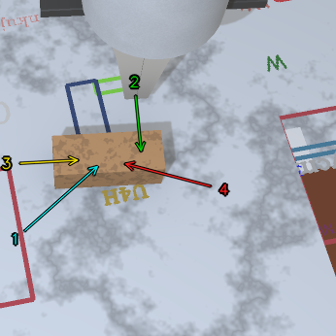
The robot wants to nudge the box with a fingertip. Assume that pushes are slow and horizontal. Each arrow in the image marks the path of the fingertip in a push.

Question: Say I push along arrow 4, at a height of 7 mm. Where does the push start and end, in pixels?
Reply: From [210, 186] to [125, 164]

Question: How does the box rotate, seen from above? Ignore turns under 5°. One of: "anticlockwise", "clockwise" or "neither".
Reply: neither
